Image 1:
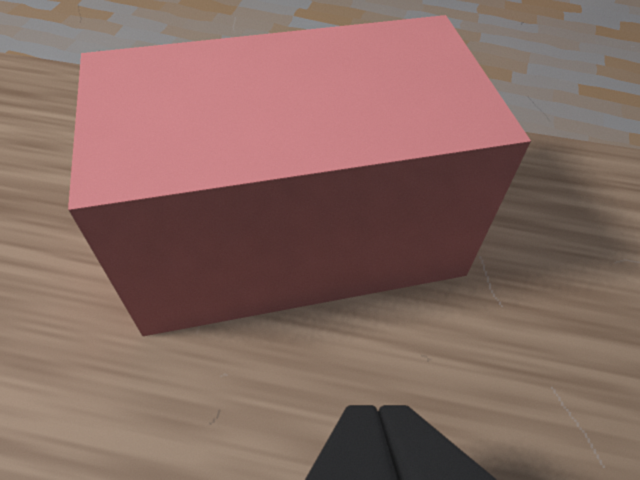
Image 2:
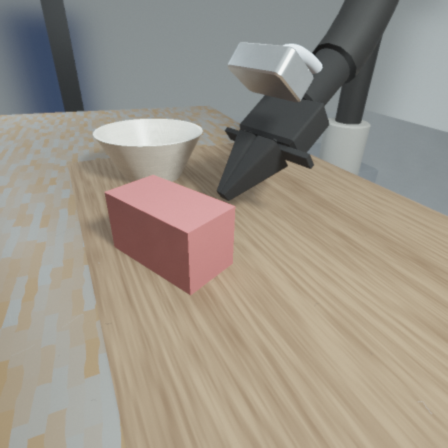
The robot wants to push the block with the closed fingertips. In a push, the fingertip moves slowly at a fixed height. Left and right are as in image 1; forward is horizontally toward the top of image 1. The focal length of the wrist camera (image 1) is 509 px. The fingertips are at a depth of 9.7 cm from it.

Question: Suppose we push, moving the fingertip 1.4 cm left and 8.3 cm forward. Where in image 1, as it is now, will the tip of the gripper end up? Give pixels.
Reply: [307, 129]

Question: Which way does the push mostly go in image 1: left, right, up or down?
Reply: up

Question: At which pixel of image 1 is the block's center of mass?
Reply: [293, 176]

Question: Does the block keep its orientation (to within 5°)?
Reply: No.
